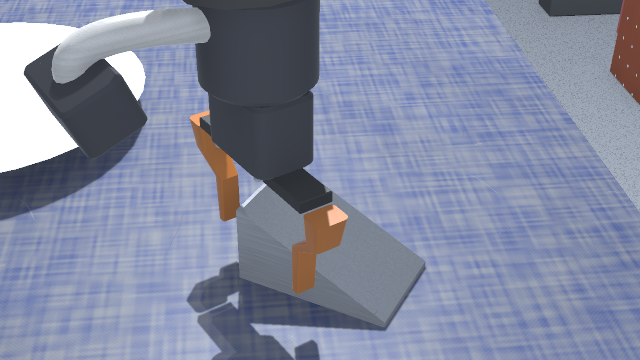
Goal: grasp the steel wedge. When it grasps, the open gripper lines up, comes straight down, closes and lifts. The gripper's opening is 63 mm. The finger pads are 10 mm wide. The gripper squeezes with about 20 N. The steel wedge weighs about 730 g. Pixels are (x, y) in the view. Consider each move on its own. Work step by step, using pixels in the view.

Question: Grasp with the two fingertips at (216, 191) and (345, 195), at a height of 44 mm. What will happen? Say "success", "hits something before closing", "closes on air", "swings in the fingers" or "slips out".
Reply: Way in: clear.
Between the pads: nothing. They close 2 mm short of it.
Answer: closes on air

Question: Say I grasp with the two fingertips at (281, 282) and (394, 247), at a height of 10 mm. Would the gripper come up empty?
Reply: Way in: a finger hits the steel wedge at (390, 238).
Answer: Yes
